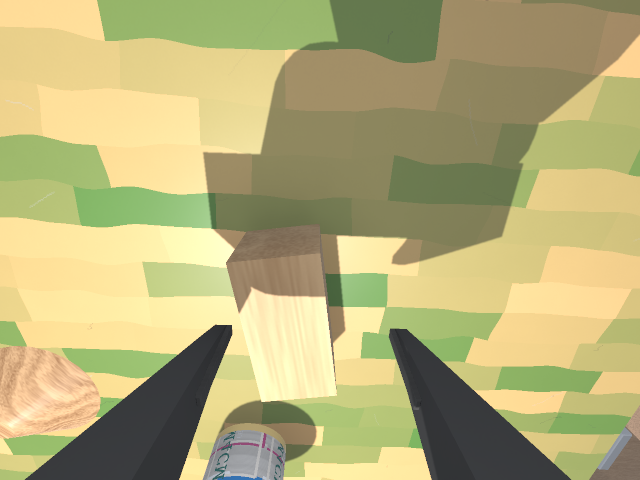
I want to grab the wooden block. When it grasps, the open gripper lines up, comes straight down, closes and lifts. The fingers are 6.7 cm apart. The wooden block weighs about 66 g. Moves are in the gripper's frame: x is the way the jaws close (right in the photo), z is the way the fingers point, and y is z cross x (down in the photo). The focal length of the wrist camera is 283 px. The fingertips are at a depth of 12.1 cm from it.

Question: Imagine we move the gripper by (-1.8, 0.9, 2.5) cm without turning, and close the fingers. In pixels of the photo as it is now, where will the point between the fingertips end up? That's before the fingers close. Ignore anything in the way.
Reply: (277, 311)

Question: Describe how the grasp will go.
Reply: It's held firmly, and lifts cleanly.
